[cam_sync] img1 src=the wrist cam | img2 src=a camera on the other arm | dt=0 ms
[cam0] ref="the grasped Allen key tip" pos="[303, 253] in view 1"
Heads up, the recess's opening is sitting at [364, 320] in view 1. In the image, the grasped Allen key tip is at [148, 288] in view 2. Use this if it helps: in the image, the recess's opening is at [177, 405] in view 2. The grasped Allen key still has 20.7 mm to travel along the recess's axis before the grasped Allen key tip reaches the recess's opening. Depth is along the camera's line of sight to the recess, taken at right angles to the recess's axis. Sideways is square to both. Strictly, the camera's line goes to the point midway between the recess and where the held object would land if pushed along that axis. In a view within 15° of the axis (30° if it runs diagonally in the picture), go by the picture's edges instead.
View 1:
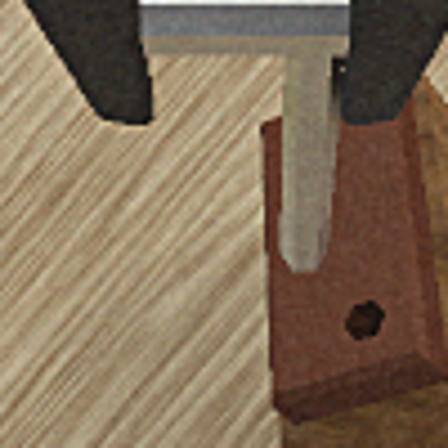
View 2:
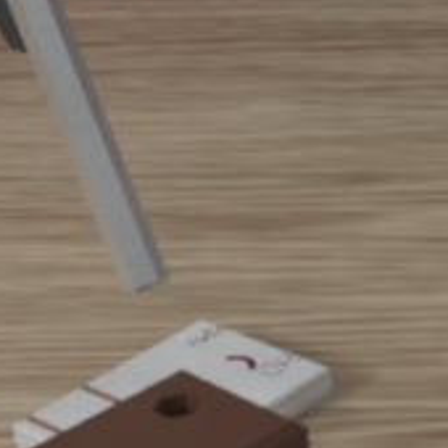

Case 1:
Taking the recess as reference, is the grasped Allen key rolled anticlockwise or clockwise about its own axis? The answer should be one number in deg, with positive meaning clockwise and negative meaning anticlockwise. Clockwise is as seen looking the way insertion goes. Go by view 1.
3
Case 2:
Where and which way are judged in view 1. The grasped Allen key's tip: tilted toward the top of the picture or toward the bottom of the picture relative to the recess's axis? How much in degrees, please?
21° down
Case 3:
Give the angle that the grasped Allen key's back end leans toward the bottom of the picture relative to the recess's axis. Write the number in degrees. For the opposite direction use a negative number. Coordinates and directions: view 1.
-21
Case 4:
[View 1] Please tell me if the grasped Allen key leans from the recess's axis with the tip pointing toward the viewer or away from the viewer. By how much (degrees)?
24° away
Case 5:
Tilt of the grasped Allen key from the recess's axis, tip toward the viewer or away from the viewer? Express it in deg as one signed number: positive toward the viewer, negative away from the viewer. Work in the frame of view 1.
-24
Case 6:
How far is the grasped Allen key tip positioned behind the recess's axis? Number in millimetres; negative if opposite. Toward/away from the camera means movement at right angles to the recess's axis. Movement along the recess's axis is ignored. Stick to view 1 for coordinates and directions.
1
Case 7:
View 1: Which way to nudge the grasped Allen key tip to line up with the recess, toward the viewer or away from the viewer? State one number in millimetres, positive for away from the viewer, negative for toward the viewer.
-1
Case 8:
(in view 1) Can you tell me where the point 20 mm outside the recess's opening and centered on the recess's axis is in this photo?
[303, 265]
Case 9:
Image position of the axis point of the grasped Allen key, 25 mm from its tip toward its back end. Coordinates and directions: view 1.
[308, 166]
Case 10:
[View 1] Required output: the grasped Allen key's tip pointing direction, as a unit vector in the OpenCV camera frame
[0.00, 0.50, 0.86]
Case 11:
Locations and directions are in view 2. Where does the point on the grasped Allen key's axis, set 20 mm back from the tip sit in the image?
[97, 159]
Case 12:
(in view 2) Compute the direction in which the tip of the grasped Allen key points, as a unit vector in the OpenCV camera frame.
[0.35, 0.92, 0.16]
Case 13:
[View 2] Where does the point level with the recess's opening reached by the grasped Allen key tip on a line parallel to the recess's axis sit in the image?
[167, 408]
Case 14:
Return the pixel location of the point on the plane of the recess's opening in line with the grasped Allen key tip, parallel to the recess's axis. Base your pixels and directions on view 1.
[366, 311]
